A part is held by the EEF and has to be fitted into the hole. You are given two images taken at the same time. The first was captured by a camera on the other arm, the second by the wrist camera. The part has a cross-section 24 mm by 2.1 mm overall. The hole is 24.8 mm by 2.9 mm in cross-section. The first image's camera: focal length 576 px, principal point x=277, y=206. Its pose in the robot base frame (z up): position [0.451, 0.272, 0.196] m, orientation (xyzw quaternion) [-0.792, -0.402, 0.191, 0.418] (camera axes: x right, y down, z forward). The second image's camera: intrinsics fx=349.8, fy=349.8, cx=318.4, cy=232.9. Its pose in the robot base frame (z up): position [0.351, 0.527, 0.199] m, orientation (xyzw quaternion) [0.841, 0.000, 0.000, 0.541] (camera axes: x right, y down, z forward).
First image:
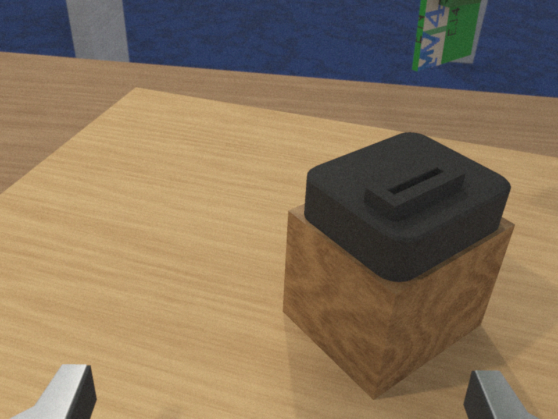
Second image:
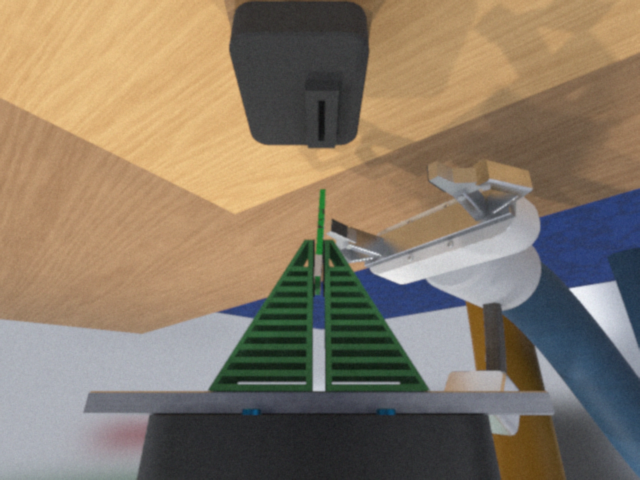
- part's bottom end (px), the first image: x=442, y=62
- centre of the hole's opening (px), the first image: x=416, y=180
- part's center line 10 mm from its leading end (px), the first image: x=447, y=27
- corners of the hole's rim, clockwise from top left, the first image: x=387, y=189, x=437, y=167, x=444, y=171, x=394, y=193
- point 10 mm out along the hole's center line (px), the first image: x=422, y=154
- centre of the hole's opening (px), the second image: x=321, y=122
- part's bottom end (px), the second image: x=322, y=205
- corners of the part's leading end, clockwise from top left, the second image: x=319, y=188, x=325, y=188, x=324, y=219, x=319, y=219
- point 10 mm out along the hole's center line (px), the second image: x=321, y=141
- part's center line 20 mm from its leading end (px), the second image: x=319, y=254
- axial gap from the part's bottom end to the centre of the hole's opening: 41.0 mm
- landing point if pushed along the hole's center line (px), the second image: x=322, y=122
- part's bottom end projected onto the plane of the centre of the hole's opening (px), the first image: x=417, y=180

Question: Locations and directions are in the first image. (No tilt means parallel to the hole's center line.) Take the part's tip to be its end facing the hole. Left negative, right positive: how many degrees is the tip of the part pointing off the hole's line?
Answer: 3°

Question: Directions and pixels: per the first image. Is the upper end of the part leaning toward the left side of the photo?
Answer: Yes

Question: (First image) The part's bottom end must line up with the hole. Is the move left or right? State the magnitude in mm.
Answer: 0.3 mm left

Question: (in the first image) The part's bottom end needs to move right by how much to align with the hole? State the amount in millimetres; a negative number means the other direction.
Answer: -0.3

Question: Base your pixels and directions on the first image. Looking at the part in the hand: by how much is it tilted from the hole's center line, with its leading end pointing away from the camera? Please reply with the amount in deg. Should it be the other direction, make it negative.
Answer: -2

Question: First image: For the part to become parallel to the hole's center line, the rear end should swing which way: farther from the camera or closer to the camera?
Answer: closer

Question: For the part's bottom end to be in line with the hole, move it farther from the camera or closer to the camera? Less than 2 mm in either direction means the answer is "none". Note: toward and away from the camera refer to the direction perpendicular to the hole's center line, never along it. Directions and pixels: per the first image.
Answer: none
